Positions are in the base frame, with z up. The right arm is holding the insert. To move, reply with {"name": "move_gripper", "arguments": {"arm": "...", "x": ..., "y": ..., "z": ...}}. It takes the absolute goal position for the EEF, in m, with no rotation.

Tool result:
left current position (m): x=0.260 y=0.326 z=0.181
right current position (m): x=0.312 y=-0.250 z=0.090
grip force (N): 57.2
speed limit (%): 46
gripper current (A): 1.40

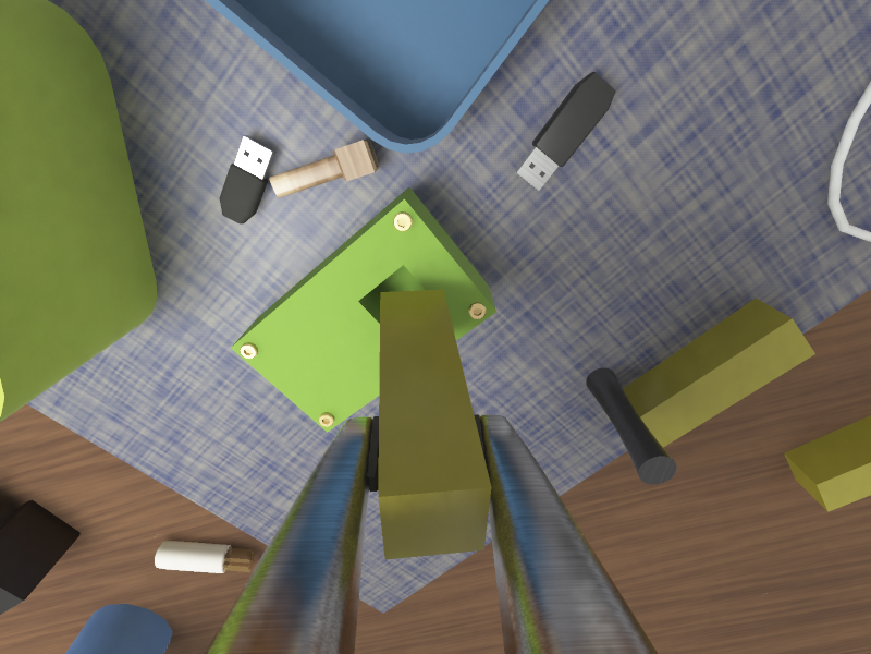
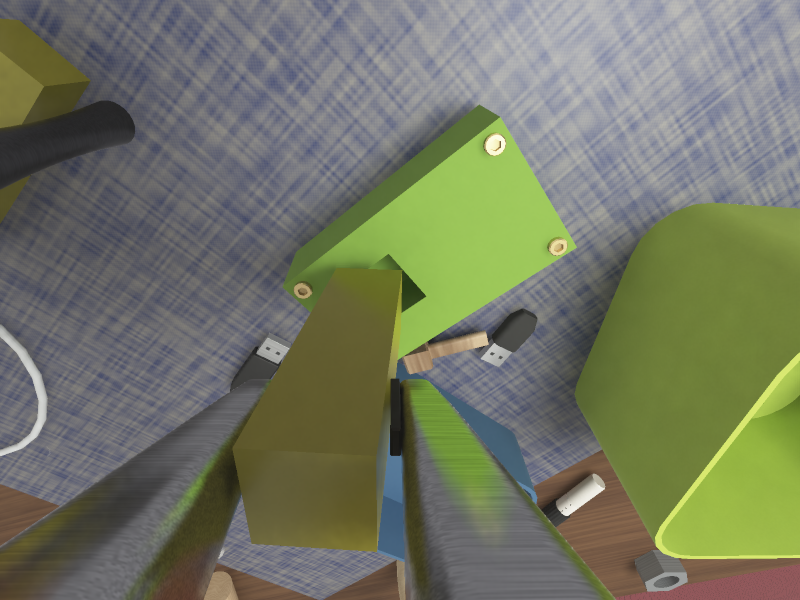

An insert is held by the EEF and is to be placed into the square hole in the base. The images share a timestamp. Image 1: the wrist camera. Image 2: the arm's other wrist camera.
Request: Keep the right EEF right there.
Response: {"name": "move_gripper", "arguments": {"arm": "right", "x": 0.312, "y": -0.250, "z": 0.090}}
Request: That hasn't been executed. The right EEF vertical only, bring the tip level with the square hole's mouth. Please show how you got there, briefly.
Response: Now at x=0.312 y=-0.250 z=0.090
Move by x=0.000 y=0.000 z=-0.007
x: 0.312 + 0.000 = 0.312
y: -0.250 + 0.000 = -0.250
z: 0.090 - 0.007 = 0.083
Answer: {"name": "move_gripper", "arguments": {"arm": "right", "x": 0.312, "y": -0.250, "z": 0.083}}
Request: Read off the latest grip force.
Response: 57.2 N
